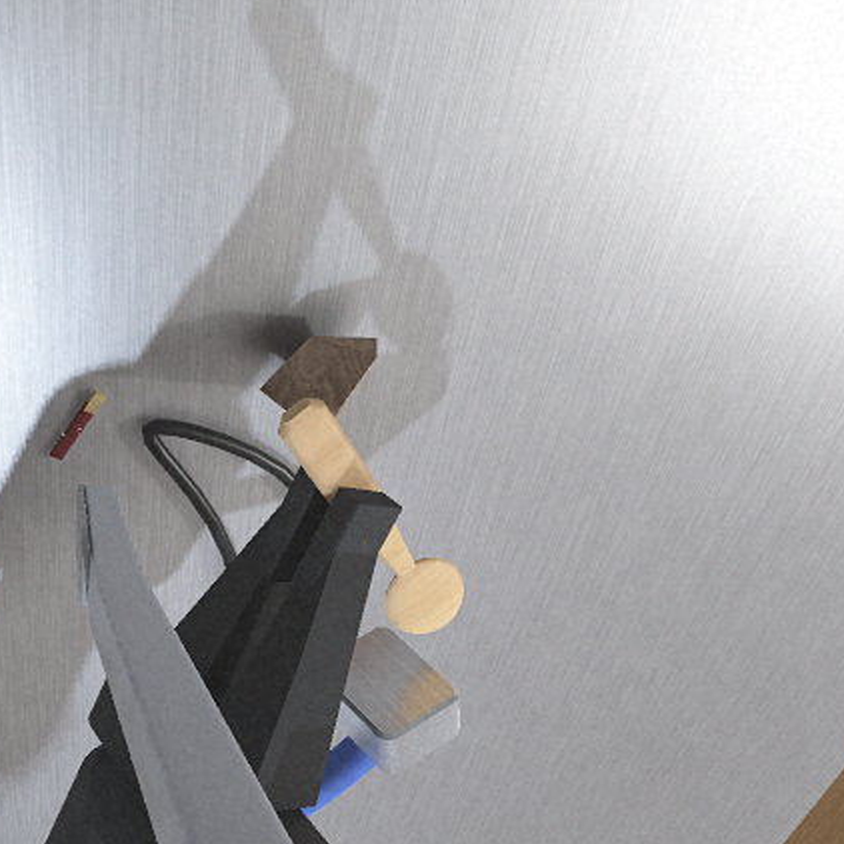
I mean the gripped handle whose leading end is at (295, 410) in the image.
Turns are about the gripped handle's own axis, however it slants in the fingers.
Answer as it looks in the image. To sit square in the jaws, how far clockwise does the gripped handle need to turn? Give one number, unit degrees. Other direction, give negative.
-7.1
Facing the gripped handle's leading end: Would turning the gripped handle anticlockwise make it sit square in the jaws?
Yes
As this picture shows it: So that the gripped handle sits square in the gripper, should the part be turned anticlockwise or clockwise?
Anticlockwise
